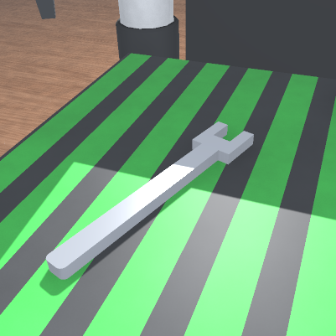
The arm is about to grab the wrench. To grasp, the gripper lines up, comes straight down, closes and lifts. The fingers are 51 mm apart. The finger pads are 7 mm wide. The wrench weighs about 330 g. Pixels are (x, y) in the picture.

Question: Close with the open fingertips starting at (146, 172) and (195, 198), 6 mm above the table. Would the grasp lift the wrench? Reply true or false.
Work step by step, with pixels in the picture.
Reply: Way in: clear.
The fingers overlap it by 4 mm from their tips.
Width at the pads: 17 mm
Once gripped, the pads press on it head-on.
Weight: about 330 g
Center of mass: (169, 182), 3 mm horizontally from the middle of where it's gripped
The pads can hold that.
Answer: true
